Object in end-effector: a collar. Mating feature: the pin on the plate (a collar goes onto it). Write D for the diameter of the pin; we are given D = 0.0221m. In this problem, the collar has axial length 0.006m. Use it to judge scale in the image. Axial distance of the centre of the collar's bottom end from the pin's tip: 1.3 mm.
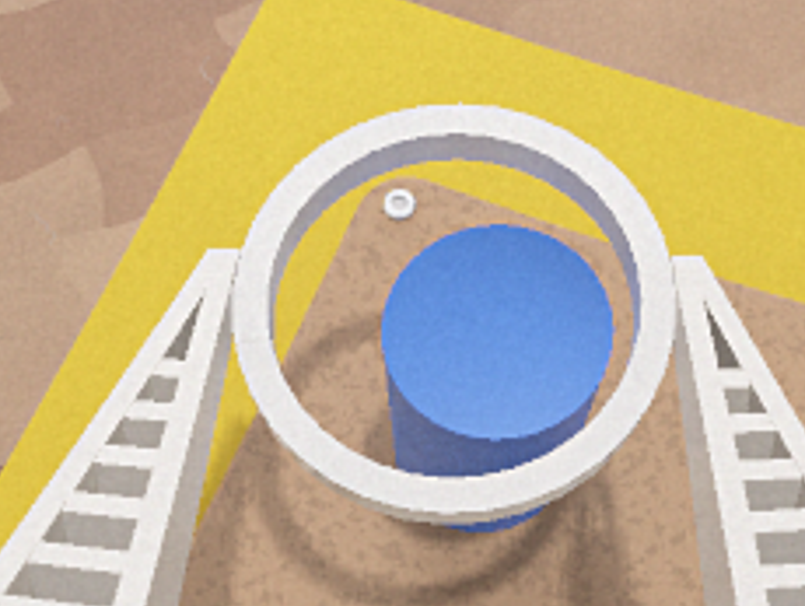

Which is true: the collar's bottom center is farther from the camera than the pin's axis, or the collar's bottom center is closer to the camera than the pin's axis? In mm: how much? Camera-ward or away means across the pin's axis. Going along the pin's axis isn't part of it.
0 mm
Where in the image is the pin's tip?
[497, 329]
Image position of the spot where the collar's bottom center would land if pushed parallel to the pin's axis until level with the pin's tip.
[453, 323]
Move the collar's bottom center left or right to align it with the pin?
Right
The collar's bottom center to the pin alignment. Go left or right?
Right
